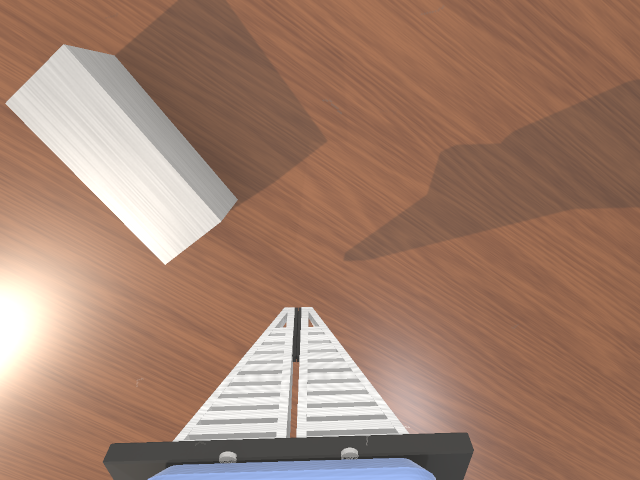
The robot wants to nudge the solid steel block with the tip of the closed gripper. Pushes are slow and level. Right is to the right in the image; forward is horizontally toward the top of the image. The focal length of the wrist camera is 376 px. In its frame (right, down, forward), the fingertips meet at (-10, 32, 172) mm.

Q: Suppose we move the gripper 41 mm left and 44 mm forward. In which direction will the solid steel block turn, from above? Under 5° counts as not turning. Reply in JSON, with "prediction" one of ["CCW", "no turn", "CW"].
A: {"prediction": "no turn"}

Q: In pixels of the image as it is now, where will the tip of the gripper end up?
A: (196, 217)
